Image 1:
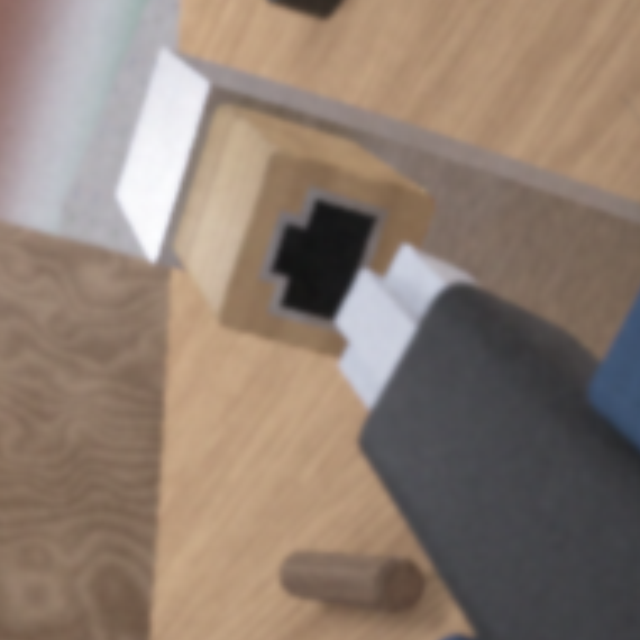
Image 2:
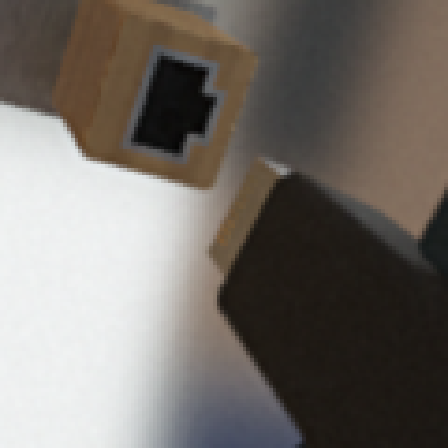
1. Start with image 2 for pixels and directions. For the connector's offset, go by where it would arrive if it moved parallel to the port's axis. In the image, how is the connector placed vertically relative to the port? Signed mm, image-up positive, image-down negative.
-4.0 mm
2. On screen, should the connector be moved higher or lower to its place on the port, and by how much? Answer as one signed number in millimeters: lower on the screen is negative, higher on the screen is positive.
+4.0 mm
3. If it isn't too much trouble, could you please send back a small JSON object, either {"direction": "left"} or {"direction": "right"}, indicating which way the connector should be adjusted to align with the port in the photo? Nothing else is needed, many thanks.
{"direction": "left"}
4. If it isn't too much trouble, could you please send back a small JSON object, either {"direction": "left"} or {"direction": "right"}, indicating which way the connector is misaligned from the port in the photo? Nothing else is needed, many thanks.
{"direction": "right"}
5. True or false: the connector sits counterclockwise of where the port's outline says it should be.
False.
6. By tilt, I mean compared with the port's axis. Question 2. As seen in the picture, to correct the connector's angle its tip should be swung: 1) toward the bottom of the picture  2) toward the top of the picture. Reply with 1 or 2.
2
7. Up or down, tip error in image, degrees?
Down 2.7°
